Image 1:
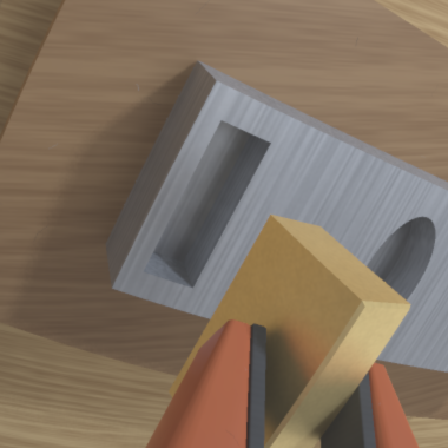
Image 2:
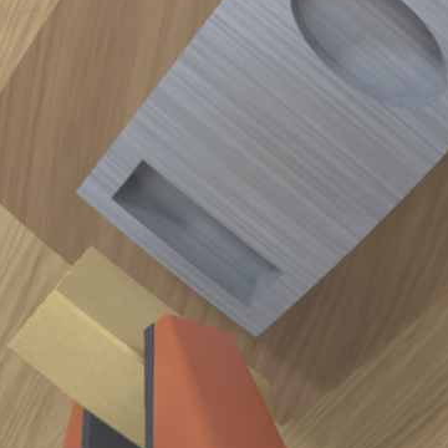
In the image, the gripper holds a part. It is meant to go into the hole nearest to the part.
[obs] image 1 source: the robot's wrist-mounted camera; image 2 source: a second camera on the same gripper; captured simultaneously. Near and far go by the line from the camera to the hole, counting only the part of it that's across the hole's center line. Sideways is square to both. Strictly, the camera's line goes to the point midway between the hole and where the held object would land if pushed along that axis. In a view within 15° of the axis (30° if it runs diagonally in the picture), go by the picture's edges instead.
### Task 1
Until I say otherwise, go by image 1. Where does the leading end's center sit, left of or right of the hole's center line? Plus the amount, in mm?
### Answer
left, 2.8 mm
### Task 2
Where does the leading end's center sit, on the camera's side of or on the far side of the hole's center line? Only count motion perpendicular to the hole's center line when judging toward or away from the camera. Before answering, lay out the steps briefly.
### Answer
Image 1: leading end at (240, 310), hole at (205, 209)
Image 2: leading end at (159, 339), hole at (196, 236)
Let g be the gap along the axis, d the offset away from image 1's camera, and s the offset to the right in image 1
s ≈ -2.8 mm
In image 1 it looks 18.9 mm out along the axis: 0.47 g + 0.88 d + 0.02 s = 18.9
In image 2 it looks 19.2 mm out along the axis: 0.51 g - 0.53 d - 0.68 s = 19.2
Solving: g = 36.2 mm, d = 2.2 mm
Answer: far side
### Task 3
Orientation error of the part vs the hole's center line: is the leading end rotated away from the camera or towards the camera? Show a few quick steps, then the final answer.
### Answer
Leading end at (240, 310)
20 mm back along its center line: (306, 387)
If it were straight, that would be at (277, 382)
The difference has a component of 20.7 px away from the camera
At about 4.41 px/mm, that's 20.7 / 4.41 = 4.7 mm
Its back end leans asin(4.7 / 20) = 14° that way, so its leading end points towards the camera
Answer: towards
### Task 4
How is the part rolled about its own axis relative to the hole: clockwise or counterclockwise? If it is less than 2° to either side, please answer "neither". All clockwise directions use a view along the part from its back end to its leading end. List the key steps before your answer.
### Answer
Across its leading end, its midline runs from (195, 387) to (293, 221)
Matched to the hole, that would run from (195, 387) to (293, 221)
So it's rolled about 0°
Answer: neither
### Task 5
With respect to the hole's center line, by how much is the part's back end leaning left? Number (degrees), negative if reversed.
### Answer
-10
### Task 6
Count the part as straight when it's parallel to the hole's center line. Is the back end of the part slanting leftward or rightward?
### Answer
It slants rightward.
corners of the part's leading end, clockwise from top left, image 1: (269, 215), (314, 226), (217, 387), (171, 387)
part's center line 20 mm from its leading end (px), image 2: (145, 392)
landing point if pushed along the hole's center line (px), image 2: (208, 246)
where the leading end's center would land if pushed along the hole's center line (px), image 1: (198, 221)
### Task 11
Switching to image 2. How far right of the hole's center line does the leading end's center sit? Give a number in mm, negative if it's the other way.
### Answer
3.4
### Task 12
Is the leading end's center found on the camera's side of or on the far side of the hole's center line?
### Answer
far side
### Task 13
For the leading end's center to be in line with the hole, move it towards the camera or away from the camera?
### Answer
towards
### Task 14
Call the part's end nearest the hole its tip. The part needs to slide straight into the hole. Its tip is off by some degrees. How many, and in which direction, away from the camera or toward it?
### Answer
16 degrees, away from the camera.
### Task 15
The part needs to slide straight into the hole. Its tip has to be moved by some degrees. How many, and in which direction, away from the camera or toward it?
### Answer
16 degrees, toward the camera.
